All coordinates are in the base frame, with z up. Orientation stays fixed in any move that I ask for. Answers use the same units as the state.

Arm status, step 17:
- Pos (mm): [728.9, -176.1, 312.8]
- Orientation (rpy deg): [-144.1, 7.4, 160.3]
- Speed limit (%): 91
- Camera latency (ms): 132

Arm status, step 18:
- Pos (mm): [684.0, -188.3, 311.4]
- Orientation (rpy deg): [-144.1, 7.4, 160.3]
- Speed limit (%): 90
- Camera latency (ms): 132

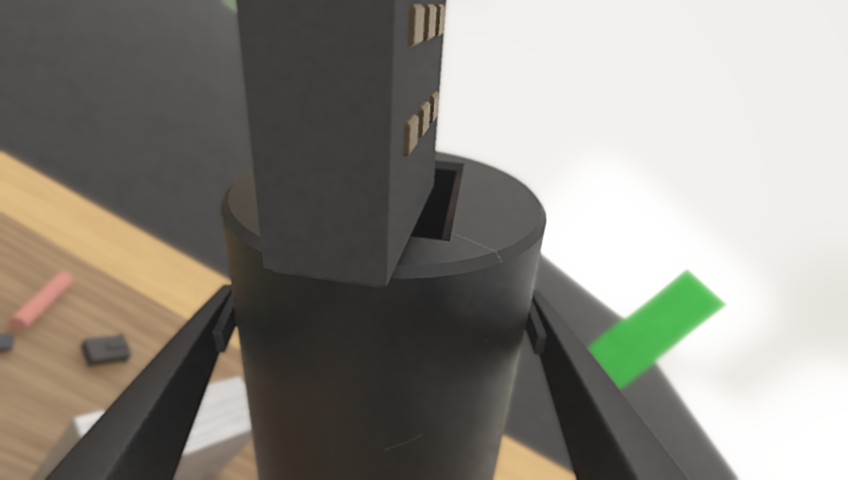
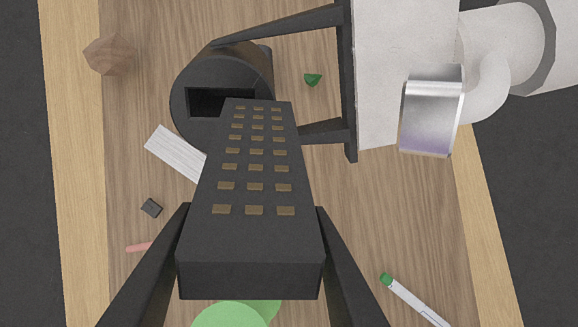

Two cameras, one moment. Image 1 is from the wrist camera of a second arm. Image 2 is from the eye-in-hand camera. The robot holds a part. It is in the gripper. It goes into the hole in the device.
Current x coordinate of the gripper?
684.0

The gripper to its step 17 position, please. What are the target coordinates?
[728.9, -176.1, 312.8]
